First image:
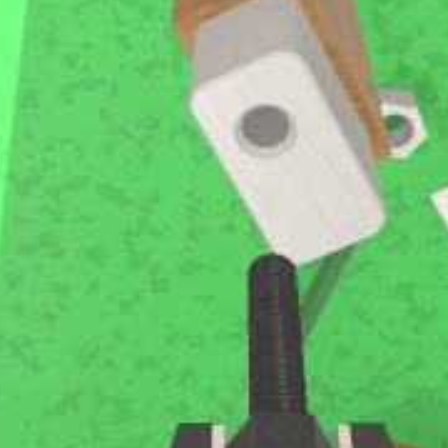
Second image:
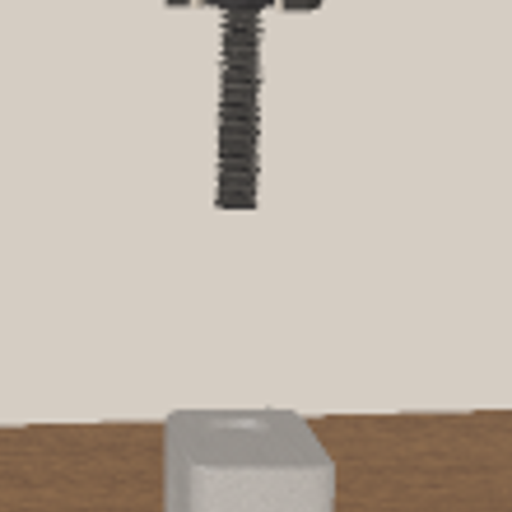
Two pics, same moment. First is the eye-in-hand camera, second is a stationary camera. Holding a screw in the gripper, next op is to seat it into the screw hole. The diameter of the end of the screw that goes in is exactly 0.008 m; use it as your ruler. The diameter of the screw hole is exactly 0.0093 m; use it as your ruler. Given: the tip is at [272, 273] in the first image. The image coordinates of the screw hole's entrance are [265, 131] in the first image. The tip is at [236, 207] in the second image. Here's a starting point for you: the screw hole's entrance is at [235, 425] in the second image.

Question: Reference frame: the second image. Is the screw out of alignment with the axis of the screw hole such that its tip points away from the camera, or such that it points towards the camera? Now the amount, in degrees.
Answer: 3° towards
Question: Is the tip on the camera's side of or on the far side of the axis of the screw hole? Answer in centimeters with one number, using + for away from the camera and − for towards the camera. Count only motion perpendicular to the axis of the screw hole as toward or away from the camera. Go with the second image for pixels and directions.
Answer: -0.07
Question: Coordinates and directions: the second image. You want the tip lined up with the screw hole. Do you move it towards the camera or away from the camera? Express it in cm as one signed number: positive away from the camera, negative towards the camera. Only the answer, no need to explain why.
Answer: 0.07
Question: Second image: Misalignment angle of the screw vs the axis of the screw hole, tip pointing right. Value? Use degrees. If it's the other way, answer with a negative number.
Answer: -1
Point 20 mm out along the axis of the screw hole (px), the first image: [268, 194]
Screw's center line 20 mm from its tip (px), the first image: [276, 366]
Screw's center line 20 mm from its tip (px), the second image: [239, 92]
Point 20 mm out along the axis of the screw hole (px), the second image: [236, 314]
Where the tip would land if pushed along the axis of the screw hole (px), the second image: [234, 426]
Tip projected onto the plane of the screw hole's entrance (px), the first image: [265, 135]
